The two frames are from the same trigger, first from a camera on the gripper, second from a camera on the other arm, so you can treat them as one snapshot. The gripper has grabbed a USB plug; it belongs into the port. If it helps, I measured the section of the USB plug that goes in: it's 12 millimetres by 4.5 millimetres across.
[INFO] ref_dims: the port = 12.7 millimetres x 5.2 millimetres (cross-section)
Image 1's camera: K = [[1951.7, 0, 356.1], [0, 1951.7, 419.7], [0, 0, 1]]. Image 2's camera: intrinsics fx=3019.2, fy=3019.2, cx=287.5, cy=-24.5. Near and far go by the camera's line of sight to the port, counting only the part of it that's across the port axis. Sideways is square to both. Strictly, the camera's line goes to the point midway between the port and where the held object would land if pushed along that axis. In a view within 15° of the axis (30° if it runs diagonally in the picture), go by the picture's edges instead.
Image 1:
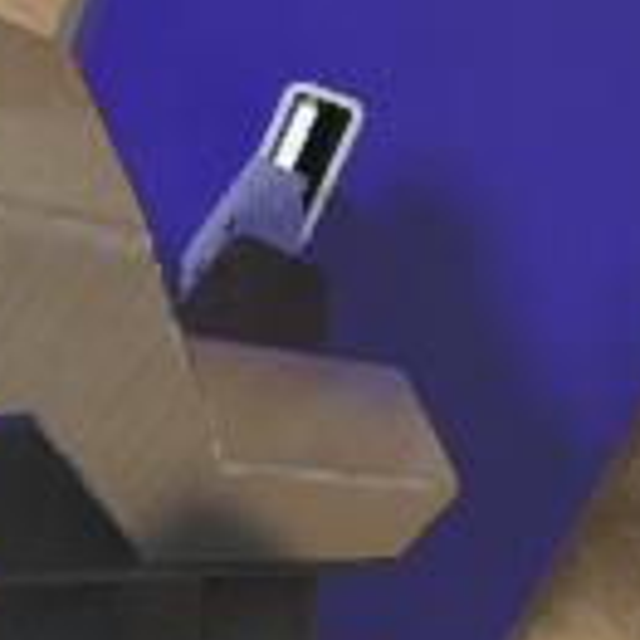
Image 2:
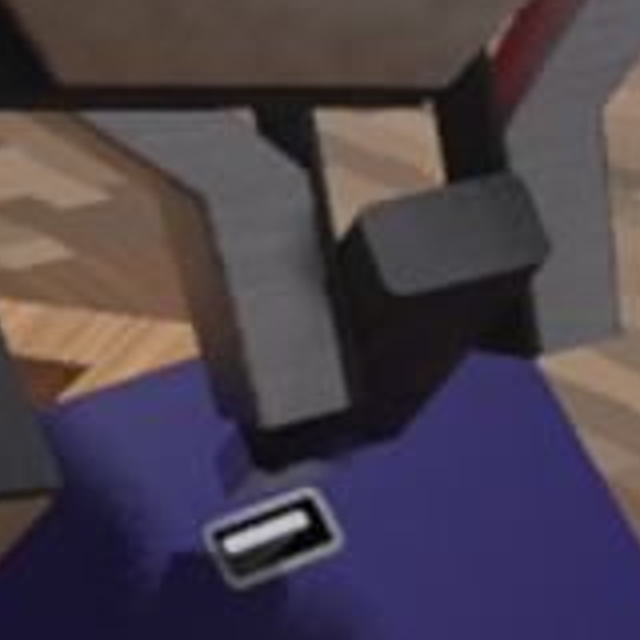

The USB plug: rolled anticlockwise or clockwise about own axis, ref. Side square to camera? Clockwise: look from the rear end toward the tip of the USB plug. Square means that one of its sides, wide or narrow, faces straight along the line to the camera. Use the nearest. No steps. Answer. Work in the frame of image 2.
clockwise

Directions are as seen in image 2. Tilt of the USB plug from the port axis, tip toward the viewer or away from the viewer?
away

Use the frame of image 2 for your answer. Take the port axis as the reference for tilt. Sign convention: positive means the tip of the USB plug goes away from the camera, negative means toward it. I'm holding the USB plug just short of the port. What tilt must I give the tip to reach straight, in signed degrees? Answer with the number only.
-11

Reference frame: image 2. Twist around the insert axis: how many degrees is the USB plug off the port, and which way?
8°, clockwise

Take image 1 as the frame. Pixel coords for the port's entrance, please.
(297, 165)

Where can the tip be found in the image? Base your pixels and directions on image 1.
(243, 214)

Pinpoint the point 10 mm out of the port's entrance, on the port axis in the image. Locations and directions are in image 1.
(302, 220)

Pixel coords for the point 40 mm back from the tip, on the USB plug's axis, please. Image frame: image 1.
(210, 595)

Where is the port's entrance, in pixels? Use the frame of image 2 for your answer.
(273, 536)

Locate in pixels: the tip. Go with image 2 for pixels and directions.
(277, 464)

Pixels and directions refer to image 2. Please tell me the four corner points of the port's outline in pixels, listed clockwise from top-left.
(209, 532), (311, 493), (336, 540), (234, 581)

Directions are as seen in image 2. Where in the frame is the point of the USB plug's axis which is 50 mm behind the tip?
(453, 235)

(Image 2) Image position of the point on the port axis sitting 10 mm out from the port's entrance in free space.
(321, 492)

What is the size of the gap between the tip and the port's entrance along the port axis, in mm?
8.5 mm

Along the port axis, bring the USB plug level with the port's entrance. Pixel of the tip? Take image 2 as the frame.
(237, 503)

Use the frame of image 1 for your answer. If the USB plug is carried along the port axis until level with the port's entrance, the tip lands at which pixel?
(241, 167)

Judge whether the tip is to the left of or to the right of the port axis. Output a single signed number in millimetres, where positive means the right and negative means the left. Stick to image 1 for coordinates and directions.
-4.6

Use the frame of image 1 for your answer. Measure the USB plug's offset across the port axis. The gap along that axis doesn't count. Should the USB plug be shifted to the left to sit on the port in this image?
No
